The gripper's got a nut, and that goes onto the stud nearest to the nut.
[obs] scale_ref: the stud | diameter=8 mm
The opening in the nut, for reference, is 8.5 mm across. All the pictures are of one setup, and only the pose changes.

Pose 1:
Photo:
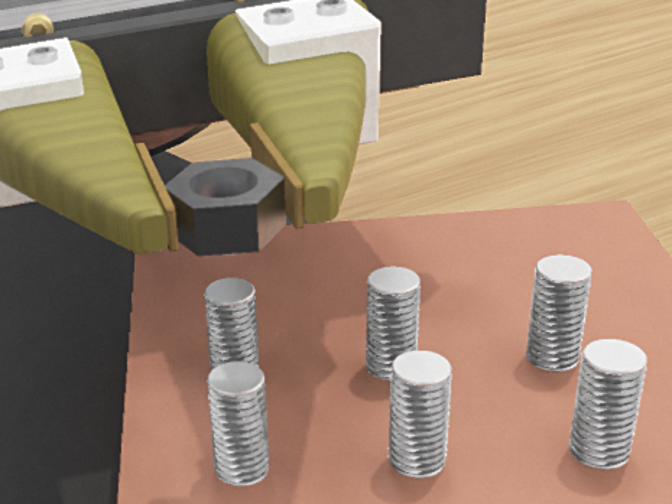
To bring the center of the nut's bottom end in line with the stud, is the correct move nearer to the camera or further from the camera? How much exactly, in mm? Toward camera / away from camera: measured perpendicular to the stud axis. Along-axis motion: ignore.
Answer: 0 mm

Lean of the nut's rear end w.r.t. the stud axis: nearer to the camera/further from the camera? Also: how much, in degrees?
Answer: 0°
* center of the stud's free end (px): [235, 376]
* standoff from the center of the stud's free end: 23 mm

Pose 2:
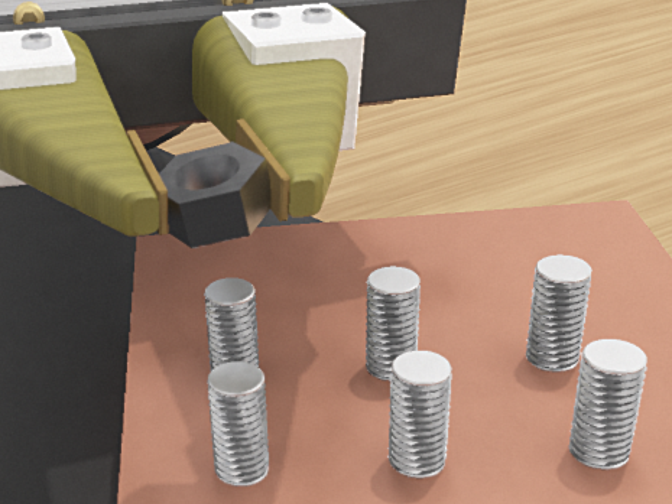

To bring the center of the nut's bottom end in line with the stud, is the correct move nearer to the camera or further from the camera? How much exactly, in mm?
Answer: 3 mm nearer

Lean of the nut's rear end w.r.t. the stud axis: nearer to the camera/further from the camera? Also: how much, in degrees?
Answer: 3° nearer
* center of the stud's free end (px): [235, 376]
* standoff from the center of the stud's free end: 23 mm

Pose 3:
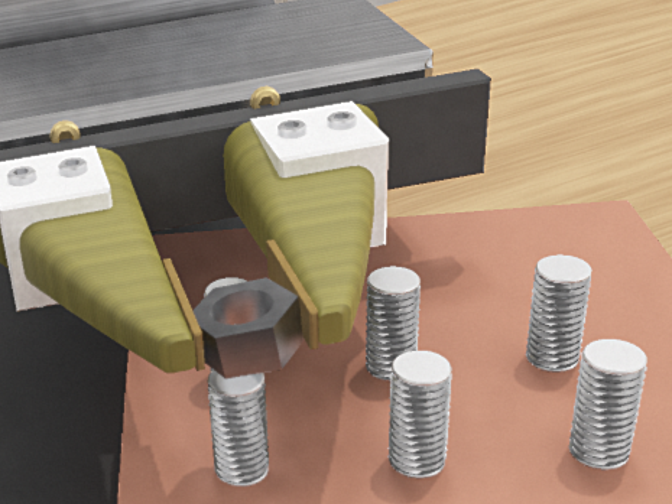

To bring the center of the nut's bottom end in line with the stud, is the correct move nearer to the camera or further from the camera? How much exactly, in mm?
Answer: 0 mm

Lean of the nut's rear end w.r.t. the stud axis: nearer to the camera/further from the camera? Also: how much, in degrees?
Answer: 2° further
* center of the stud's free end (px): [235, 376]
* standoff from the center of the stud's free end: 4 mm

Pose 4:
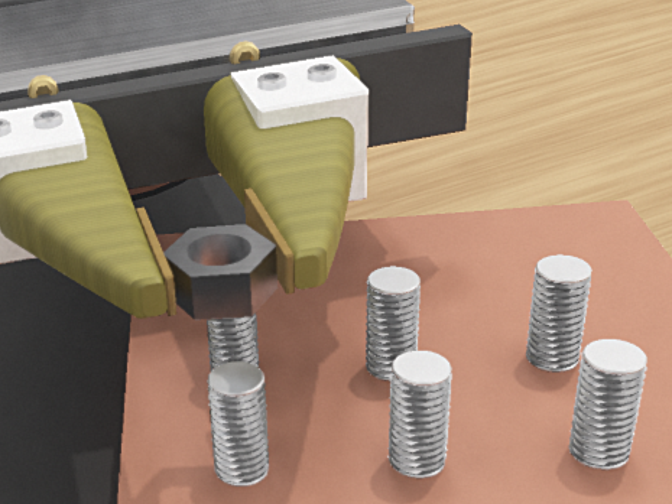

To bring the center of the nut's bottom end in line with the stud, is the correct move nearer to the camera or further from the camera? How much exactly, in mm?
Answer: 3 mm nearer

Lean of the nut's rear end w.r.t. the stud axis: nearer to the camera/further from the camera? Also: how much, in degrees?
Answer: 0°
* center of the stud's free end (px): [235, 376]
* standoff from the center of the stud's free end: 12 mm

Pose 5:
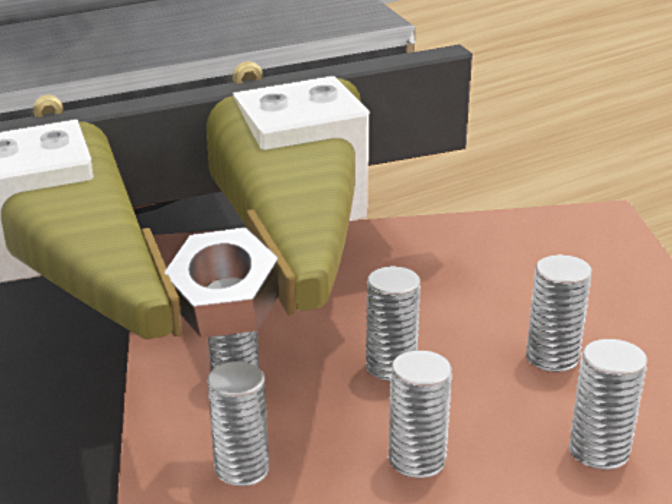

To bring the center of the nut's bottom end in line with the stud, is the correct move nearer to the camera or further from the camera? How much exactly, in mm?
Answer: 4 mm nearer

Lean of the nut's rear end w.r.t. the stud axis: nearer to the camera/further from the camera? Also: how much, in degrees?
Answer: 16° nearer
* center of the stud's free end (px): [235, 376]
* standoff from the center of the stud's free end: 10 mm

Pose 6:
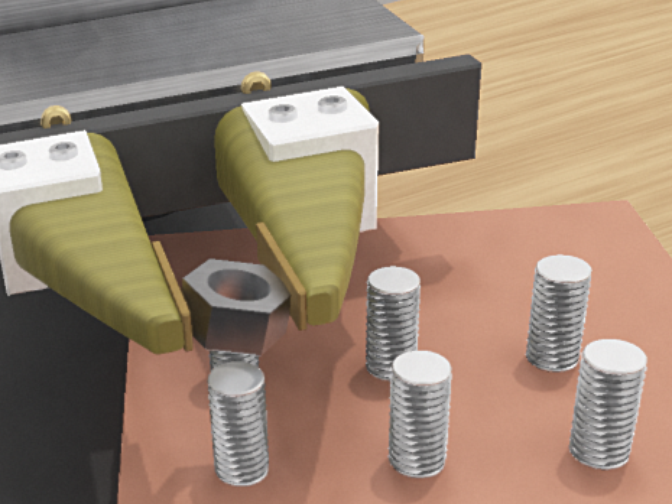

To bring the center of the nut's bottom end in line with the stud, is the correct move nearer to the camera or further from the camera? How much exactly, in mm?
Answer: 2 mm nearer

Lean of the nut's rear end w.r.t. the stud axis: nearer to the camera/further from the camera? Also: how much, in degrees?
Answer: 2° further
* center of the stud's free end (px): [235, 376]
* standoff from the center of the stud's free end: 7 mm

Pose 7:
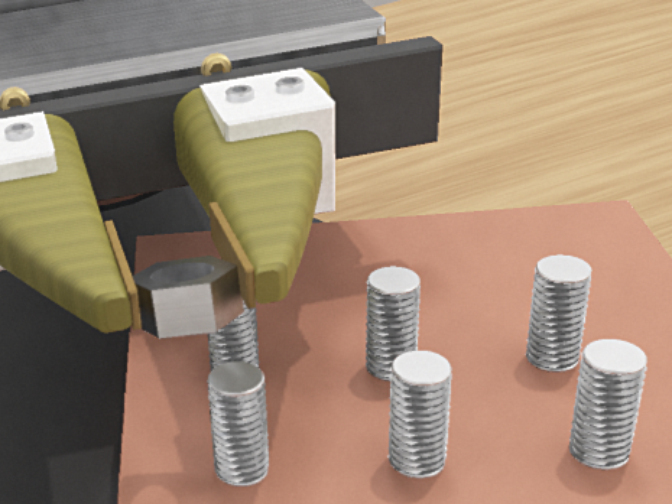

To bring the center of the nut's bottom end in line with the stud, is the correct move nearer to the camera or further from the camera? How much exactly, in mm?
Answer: 1 mm nearer

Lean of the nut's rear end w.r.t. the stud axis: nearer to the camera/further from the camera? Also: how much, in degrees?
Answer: 14° further
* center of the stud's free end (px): [235, 376]
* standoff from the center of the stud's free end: 9 mm

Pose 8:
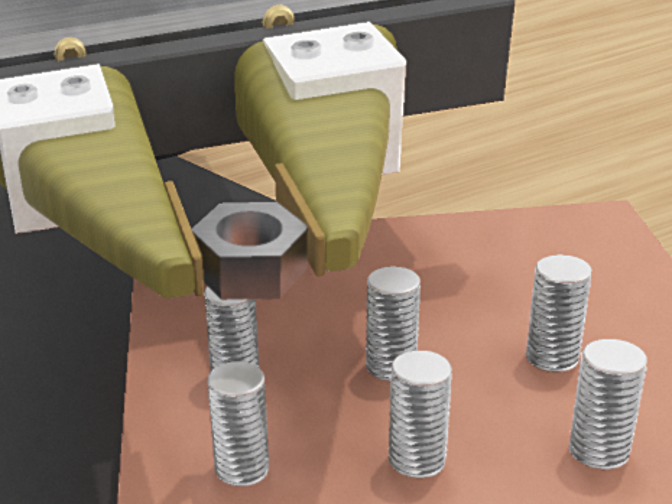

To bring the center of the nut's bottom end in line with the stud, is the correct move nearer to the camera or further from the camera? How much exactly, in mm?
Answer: 2 mm nearer

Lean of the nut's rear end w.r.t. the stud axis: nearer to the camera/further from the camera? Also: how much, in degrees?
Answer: 4° nearer
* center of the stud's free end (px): [235, 376]
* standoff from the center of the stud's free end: 15 mm
